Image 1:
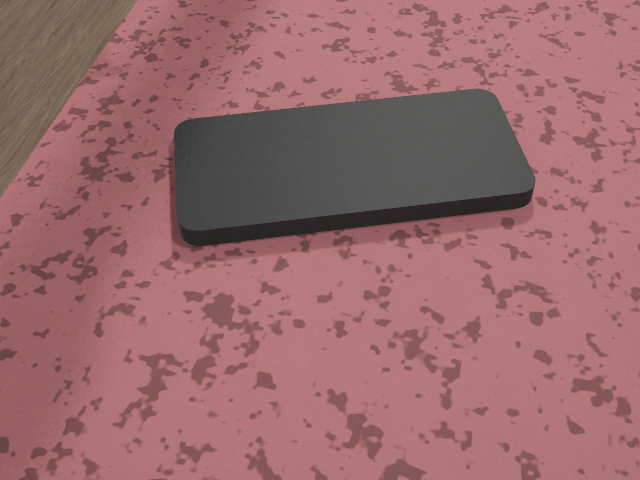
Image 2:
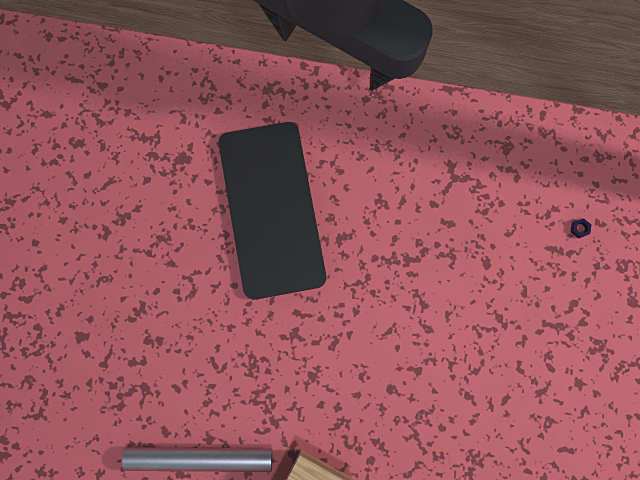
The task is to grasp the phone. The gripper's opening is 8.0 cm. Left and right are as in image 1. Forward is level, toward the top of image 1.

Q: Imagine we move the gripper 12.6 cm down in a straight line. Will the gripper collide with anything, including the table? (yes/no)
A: yes
